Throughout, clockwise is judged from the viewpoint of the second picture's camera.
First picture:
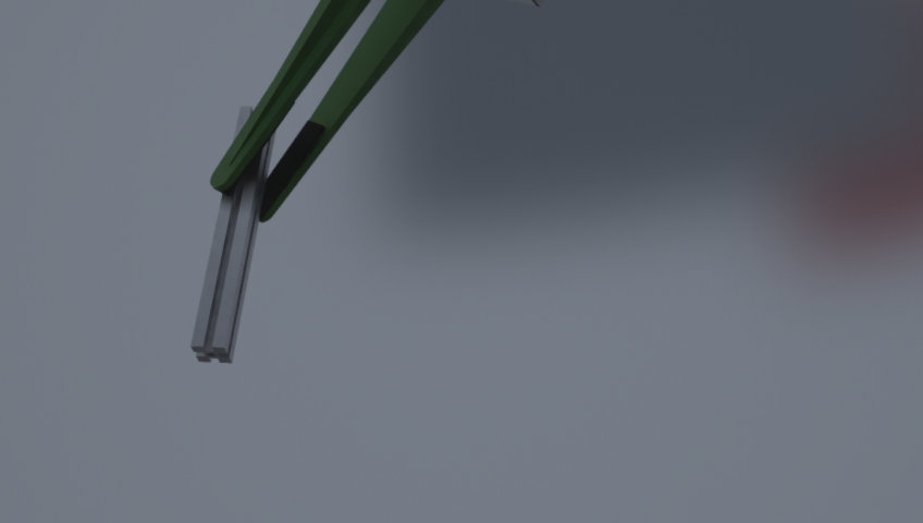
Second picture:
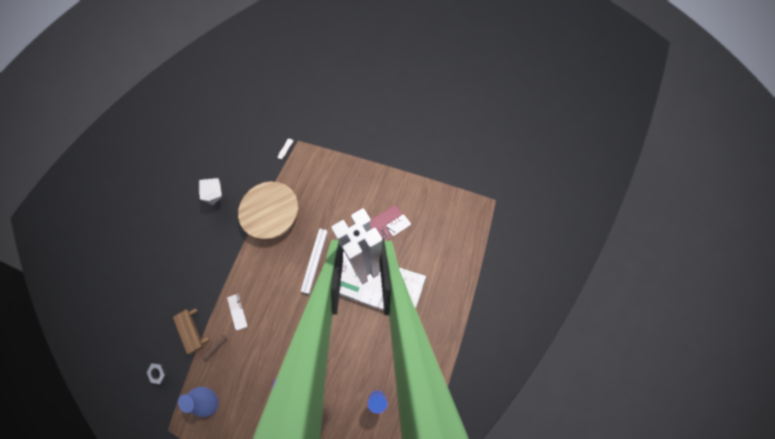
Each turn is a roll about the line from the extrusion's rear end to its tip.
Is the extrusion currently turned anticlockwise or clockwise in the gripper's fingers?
anticlockwise
